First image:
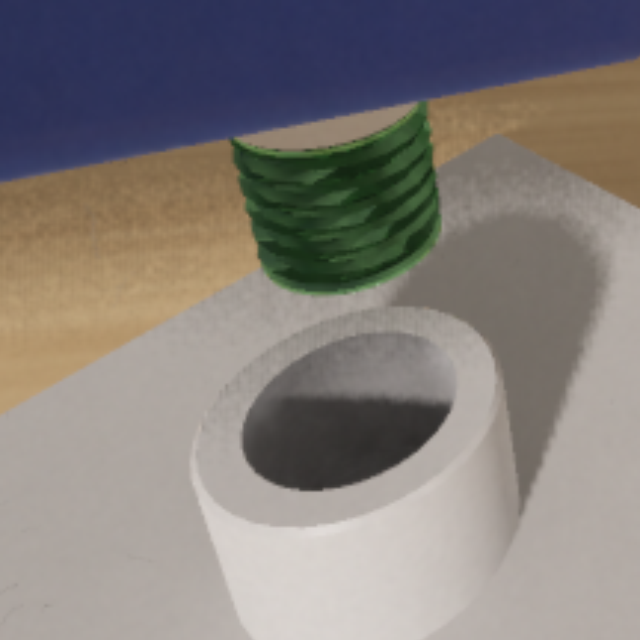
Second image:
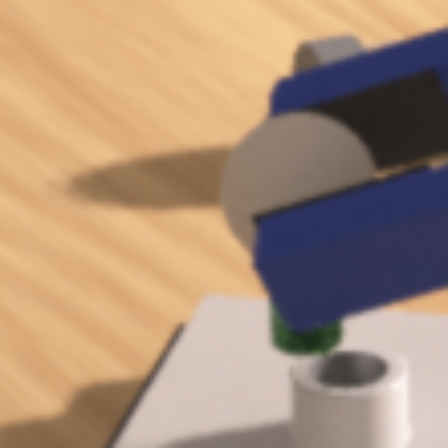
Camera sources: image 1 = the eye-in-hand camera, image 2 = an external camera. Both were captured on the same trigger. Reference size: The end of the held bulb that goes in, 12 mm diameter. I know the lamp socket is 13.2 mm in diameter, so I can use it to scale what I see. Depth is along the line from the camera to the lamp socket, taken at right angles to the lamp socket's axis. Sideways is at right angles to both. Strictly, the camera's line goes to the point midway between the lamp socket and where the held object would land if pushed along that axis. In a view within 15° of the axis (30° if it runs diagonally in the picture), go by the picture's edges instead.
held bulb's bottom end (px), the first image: (354, 241)
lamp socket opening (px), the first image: (353, 404)
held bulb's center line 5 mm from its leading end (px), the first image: (343, 183)
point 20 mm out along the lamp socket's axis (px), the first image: (297, 163)
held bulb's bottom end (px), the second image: (307, 341)
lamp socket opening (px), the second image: (348, 369)
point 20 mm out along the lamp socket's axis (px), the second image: (345, 260)
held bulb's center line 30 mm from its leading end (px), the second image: (298, 174)
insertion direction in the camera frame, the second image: [0.03, 0.91, 0.42]
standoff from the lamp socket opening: 7.6 mm
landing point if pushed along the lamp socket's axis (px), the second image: (308, 382)
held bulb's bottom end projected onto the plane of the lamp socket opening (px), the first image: (371, 321)
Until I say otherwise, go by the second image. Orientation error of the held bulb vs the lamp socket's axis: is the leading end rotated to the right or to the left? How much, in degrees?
right, 1°
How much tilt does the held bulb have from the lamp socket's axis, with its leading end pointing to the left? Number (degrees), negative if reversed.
-1
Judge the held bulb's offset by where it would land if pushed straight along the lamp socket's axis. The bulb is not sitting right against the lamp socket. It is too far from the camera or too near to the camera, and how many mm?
Too near to the camera, by 4.2 mm.
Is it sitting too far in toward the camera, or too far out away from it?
Too far in toward the camera
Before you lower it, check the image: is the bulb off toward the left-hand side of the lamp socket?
Yes
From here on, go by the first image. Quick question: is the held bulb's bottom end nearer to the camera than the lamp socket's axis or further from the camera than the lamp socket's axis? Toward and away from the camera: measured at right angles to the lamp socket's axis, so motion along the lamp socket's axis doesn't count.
further
